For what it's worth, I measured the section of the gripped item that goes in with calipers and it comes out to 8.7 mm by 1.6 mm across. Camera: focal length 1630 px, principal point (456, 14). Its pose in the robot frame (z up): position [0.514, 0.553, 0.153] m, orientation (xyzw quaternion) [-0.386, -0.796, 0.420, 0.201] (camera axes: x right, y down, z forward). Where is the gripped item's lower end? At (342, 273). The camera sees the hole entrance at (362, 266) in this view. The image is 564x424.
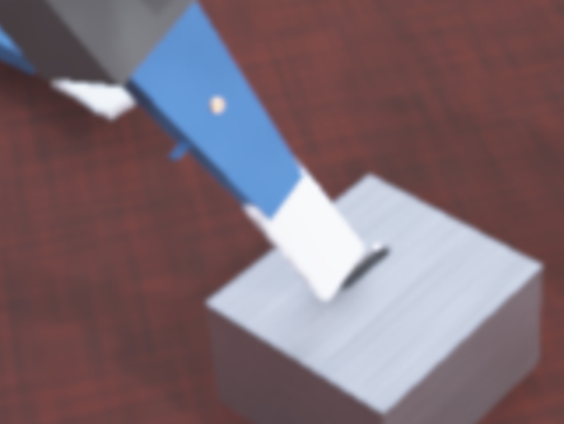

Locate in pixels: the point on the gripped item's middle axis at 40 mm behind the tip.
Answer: (150, 36)
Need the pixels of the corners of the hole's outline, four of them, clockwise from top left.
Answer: (332, 283), (380, 243), (391, 250), (344, 289)
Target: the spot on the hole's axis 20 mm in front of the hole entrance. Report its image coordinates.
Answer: (356, 137)
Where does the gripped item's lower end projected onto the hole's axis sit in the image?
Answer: (362, 257)
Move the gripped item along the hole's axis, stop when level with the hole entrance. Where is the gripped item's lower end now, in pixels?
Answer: (342, 282)
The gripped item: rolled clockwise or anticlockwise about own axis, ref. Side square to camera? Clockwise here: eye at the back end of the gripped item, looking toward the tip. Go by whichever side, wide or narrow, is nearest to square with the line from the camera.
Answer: Anticlockwise
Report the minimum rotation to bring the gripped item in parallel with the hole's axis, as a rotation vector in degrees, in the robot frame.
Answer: [-21, -18, 0]
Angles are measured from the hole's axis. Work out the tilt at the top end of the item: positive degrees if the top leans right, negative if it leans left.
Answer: -28°
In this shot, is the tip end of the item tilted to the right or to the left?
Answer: It's tilted to the right.
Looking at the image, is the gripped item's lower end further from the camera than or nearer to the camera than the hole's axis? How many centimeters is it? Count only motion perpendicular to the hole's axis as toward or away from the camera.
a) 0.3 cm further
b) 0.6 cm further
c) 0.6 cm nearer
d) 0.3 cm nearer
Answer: d
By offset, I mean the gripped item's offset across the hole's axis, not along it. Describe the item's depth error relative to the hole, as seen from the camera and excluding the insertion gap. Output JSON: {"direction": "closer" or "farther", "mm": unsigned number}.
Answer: {"direction": "closer", "mm": 3}
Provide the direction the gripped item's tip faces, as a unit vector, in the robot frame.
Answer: [-0.31, 0.36, -0.88]
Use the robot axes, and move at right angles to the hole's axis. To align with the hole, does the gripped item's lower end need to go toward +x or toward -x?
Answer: -x
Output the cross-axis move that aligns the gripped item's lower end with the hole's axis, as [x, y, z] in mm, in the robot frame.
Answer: [-3.5, 0.1, 0.0]
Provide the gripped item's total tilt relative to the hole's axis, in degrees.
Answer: 28 degrees
